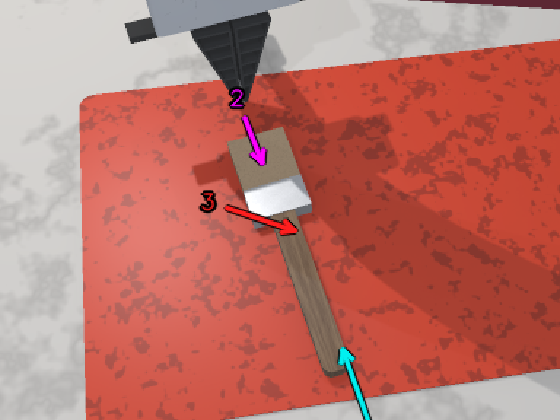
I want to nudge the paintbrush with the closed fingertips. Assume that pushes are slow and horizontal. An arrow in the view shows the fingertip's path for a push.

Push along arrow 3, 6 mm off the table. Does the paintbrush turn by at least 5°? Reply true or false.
false

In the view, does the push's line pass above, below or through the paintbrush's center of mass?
Through it

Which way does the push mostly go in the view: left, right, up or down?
right

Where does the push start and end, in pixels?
From [227, 207] to [294, 230]
